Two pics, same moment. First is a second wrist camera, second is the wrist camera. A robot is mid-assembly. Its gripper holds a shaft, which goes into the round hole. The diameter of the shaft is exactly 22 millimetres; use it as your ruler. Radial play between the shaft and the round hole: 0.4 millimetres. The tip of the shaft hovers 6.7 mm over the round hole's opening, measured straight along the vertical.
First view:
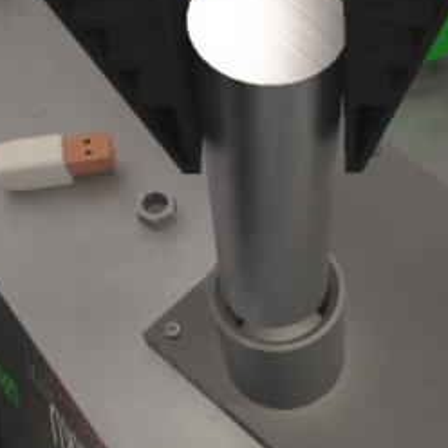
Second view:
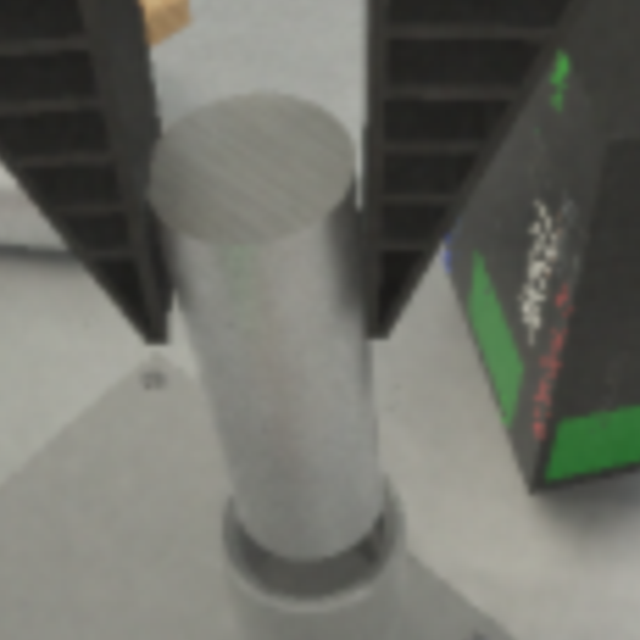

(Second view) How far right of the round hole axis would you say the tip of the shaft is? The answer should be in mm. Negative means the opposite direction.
0
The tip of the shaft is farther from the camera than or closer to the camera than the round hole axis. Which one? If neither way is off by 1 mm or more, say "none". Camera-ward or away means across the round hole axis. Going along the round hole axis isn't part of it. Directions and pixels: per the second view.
Farther
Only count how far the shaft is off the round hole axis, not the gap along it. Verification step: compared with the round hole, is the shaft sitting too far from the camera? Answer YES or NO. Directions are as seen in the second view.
YES
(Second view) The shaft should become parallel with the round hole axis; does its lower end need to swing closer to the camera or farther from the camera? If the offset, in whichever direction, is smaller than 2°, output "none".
none
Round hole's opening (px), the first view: [277, 289]
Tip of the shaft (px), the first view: [274, 280]
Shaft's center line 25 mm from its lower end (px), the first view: [272, 211]
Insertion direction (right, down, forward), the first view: [-0.04, 0.38, 0.92]
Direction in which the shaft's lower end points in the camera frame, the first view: [-0.09, 0.39, 0.92]
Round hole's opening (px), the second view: [309, 524]
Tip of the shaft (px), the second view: [309, 493]
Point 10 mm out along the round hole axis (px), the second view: [307, 492]
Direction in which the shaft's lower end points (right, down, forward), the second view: [0.02, 0.38, 0.93]
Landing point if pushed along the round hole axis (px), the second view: [310, 514]
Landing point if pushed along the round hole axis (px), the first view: [276, 296]
